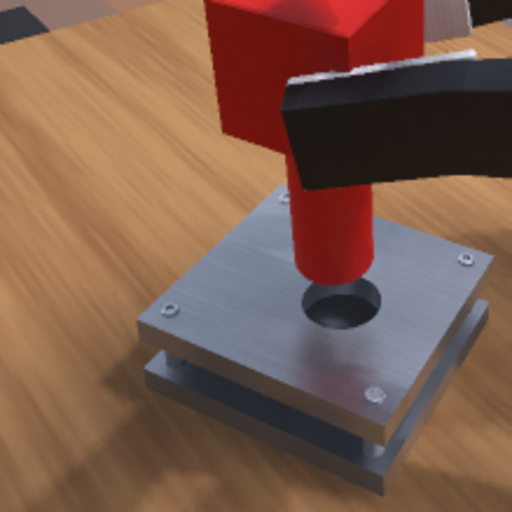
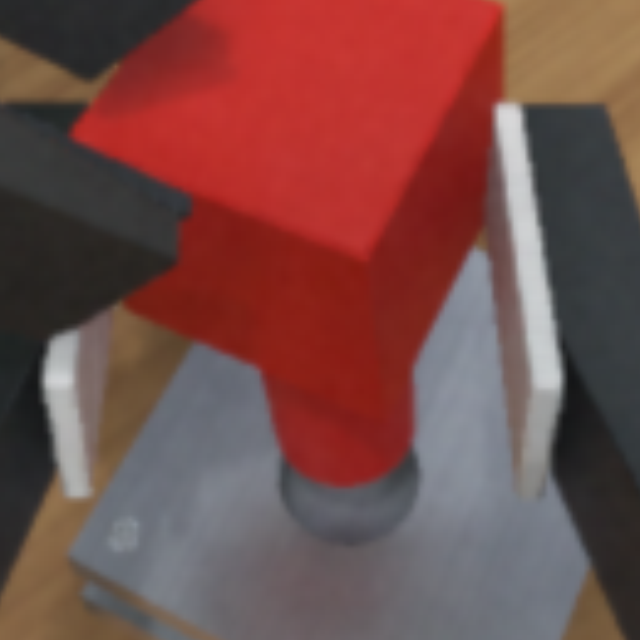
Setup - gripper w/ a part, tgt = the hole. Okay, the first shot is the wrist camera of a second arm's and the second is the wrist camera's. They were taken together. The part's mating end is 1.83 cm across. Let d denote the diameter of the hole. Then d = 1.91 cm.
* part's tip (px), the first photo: (334, 256)
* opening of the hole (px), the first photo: (341, 300)
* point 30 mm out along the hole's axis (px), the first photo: (341, 199)
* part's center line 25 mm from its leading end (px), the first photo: (329, 173)
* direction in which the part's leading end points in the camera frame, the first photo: [-0.01, 0.83, 0.56]
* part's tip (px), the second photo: (344, 416)
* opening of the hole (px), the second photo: (348, 473)
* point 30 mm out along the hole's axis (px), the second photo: (353, 374)
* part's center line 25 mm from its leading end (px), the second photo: (329, 320)
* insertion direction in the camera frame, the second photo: [0.01, 0.65, 0.76]
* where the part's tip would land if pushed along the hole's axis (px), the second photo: (343, 461)
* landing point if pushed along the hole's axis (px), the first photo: (334, 302)

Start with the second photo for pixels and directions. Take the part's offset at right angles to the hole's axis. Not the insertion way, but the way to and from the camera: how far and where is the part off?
1.6 mm too far from the camera

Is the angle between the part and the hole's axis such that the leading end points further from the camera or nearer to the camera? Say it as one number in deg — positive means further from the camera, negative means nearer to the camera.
-1

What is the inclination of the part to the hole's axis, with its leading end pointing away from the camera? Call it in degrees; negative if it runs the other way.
-1

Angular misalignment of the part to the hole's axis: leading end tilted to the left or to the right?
right

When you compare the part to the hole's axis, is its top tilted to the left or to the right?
left

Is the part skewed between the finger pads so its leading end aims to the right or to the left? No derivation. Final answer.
right
